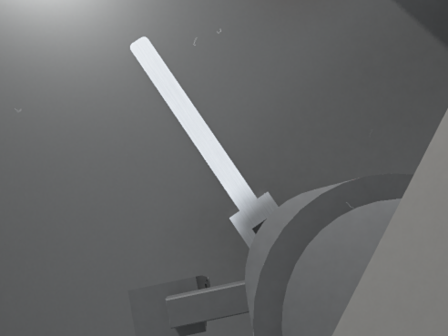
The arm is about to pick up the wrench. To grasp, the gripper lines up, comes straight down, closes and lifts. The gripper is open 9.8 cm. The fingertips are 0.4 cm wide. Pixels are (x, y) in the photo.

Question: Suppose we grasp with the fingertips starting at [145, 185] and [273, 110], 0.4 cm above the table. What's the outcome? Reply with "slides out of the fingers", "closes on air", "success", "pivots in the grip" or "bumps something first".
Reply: success
